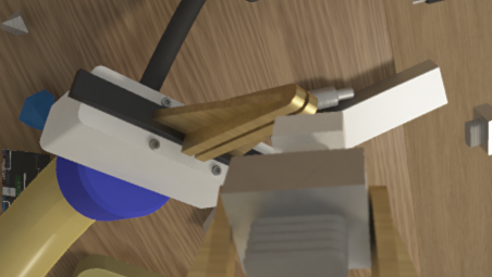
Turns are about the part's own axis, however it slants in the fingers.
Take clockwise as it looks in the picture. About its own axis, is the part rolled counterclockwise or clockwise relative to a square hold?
Counterclockwise
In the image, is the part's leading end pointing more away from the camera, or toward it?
Away
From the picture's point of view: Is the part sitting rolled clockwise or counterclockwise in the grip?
Counterclockwise
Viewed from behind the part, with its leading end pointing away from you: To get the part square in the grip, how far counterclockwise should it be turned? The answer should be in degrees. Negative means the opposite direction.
-7.9
